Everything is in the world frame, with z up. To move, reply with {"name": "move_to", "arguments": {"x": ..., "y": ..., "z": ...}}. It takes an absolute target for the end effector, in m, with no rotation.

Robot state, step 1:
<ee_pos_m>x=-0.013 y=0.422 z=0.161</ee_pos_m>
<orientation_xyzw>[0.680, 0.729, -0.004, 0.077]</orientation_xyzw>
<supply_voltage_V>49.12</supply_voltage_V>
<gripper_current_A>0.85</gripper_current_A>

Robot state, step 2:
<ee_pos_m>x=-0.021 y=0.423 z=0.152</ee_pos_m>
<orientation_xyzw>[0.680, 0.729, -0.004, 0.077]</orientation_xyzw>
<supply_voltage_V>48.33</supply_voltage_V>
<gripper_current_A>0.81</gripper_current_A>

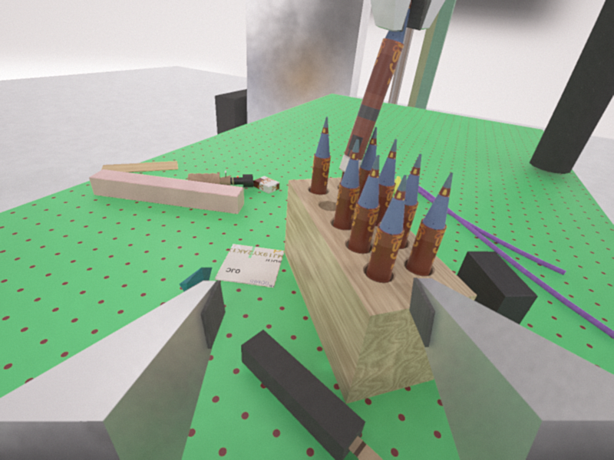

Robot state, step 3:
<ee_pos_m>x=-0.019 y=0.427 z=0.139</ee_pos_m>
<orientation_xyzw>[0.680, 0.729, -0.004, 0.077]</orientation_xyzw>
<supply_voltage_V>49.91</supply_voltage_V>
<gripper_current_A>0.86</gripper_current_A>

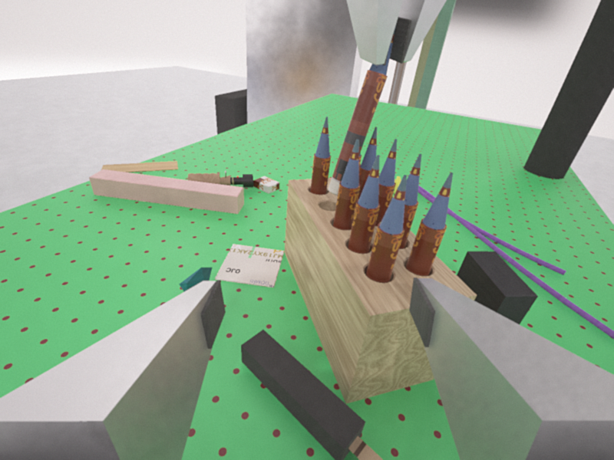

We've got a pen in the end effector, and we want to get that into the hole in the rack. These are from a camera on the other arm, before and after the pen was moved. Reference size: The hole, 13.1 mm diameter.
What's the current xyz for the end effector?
x=-0.019 y=0.427 z=0.139

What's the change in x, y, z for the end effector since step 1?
x=-0.006 y=0.005 z=-0.022

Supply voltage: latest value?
49.91 V
